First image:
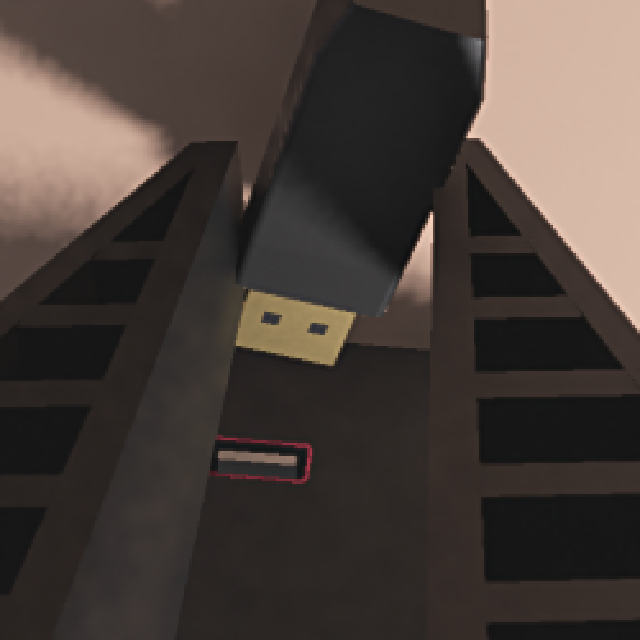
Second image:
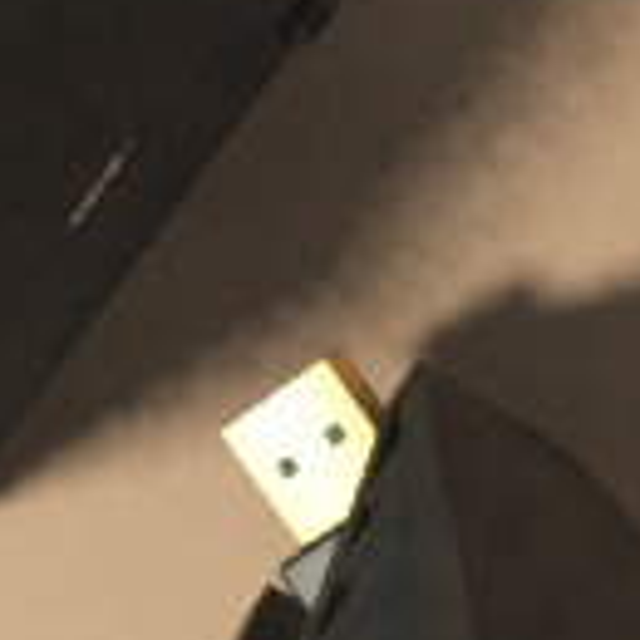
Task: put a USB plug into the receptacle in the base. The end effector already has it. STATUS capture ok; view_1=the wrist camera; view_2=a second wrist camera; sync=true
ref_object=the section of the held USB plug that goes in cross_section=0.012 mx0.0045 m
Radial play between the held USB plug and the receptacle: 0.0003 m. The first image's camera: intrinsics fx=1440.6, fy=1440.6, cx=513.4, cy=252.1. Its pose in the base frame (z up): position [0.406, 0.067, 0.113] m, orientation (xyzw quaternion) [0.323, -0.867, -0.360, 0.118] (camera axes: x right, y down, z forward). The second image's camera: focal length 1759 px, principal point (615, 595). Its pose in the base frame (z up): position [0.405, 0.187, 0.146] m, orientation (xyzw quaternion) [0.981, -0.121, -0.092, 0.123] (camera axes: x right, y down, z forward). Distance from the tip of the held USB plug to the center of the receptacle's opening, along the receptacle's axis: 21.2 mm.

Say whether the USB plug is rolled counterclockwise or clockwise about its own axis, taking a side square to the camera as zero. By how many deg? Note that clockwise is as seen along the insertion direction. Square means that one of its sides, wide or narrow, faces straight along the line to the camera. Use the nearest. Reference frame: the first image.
12.2° counterclockwise
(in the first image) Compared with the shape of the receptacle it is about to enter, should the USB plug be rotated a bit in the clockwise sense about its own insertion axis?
Yes
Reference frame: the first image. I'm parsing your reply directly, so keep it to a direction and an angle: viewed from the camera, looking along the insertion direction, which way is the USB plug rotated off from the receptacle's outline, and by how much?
counterclockwise 4.0°
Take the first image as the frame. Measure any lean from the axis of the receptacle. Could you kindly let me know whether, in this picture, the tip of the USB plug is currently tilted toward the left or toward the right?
The tip is tilted toward the left.
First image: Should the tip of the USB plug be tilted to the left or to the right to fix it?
The tip should be tilted to the right.
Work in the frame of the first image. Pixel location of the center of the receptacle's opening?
(255, 459)
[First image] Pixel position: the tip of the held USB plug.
(282, 341)
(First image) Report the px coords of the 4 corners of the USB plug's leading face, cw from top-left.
(232, 315), (335, 337), (333, 367), (228, 345)
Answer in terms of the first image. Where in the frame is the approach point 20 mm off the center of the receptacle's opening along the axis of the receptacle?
(251, 352)
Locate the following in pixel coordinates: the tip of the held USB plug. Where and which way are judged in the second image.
(281, 389)
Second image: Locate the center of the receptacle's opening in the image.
(104, 190)
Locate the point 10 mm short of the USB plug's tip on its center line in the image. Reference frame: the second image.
(350, 486)
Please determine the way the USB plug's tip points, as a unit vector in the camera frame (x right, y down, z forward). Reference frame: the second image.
[-0.56, -0.81, -0.16]
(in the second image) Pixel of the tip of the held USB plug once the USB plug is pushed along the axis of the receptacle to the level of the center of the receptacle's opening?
(87, 220)
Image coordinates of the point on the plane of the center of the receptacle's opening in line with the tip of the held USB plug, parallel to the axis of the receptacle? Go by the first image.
(284, 455)
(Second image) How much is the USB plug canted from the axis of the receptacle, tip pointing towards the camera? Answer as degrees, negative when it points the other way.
6.1
